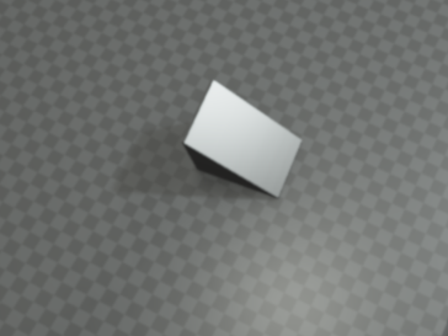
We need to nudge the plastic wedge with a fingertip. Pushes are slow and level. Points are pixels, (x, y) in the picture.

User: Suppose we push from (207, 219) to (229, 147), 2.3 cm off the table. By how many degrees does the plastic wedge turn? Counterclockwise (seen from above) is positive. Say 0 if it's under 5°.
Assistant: 0

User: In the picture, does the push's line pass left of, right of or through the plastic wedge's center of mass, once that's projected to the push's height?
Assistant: Through it

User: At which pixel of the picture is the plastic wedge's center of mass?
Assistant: (235, 142)

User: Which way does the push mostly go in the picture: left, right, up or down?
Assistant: up
